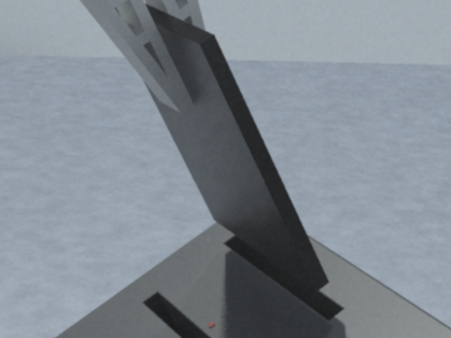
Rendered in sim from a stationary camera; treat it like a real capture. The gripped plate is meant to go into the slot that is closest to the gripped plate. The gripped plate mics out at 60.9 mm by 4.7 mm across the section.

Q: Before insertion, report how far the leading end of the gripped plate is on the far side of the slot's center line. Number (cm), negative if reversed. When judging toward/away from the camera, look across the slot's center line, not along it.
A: 0.02
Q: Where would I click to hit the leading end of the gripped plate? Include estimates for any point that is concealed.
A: (268, 249)
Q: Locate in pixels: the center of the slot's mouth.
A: (280, 273)
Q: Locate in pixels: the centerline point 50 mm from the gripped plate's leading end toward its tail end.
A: (203, 116)
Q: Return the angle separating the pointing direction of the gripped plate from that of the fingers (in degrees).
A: 0.0°
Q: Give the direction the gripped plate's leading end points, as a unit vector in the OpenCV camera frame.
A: [0.33, 0.82, 0.47]
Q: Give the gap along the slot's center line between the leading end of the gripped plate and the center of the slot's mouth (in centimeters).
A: 0.96 cm
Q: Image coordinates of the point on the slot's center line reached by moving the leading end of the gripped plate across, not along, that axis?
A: (268, 250)
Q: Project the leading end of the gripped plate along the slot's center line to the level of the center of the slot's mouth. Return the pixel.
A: (279, 273)
